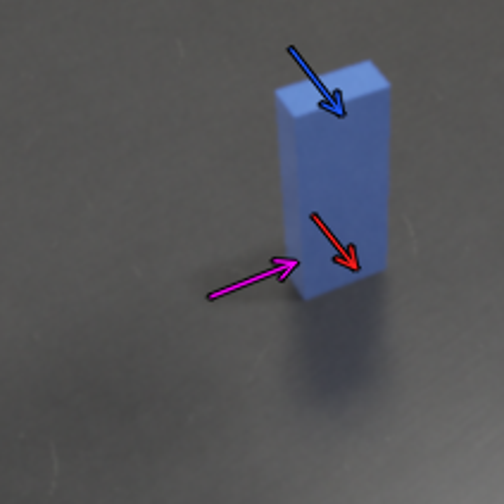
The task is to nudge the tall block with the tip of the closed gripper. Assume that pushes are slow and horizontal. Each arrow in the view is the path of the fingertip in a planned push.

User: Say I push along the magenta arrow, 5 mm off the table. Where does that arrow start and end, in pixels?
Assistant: From (210, 296) to (295, 262)

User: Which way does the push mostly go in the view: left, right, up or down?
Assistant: right

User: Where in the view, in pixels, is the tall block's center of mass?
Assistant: (335, 186)

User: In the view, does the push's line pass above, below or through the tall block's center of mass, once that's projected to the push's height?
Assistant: Above it

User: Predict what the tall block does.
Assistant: It slides, and turns clockwise by about 10° (seen from above).
